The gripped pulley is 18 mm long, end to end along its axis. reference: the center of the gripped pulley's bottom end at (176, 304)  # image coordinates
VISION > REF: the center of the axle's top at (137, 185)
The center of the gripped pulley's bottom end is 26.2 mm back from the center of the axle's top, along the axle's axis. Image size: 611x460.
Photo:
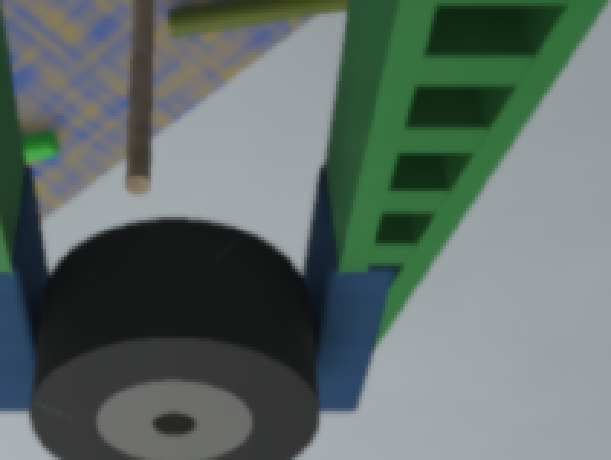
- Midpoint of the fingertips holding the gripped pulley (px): (176, 362)
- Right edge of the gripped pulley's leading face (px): (307, 308)
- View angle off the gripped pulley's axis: 51°
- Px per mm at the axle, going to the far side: 4.8
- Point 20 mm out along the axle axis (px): (133, 288)
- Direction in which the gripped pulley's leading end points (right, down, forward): [0.01, -0.79, 0.61]
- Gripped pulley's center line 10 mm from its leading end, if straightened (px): (175, 368)
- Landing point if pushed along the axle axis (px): (176, 164)
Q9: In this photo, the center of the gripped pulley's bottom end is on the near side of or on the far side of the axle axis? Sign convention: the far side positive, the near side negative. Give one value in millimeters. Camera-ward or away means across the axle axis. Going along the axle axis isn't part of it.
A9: -4.5
